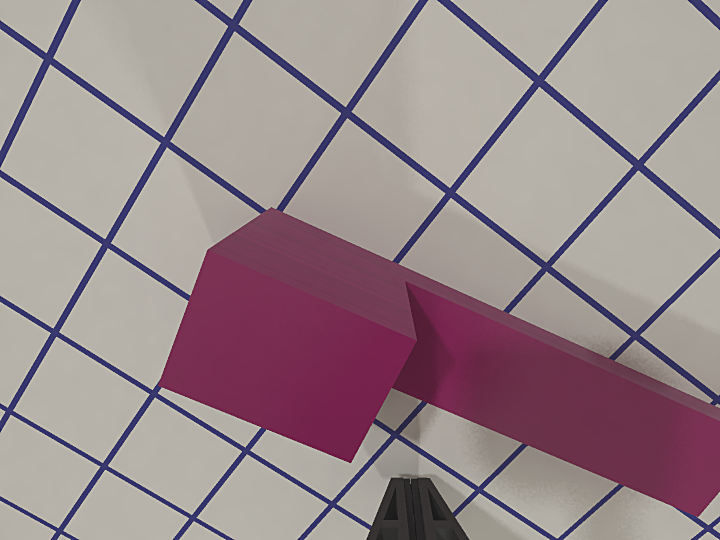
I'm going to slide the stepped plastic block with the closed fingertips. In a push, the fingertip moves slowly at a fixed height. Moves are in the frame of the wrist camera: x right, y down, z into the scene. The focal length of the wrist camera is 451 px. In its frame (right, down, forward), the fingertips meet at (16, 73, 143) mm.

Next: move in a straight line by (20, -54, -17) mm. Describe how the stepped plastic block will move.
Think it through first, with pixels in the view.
The push goes from (410, 500) to (486, 337).
In the view, it goes mostly up.
The center of mass is at (425, 352). Projected to the push's height, it's at (422, 336).
The push's line passes right of the center of mass.
Pushing up, right of the center of mass, turns it counterclockwise.
Answer: It slides, and turns counterclockwise by about 30° (seen from above).

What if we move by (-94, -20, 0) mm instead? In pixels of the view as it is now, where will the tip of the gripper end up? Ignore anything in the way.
(113, 437)
